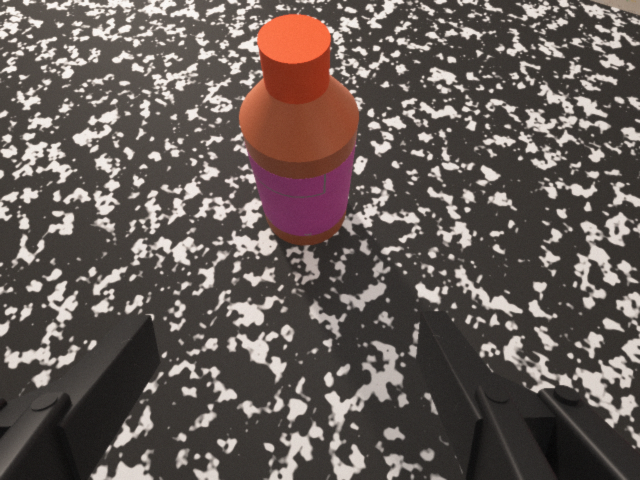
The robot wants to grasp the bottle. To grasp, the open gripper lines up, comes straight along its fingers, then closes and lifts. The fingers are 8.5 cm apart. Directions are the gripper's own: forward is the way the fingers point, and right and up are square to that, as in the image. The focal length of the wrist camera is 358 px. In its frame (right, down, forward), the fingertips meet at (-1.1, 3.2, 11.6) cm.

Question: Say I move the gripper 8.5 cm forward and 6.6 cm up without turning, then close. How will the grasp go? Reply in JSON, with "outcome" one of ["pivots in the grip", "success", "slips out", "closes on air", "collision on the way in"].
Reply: {"outcome": "success"}

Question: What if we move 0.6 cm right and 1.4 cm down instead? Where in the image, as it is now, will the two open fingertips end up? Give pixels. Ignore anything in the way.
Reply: (181, 373) and (433, 369)

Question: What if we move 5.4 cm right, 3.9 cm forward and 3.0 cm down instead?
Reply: (322, 342) and (507, 340)

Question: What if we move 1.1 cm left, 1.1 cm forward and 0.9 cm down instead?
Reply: (142, 343) and (377, 339)

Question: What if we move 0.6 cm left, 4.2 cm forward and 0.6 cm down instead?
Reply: (185, 292) and (378, 290)
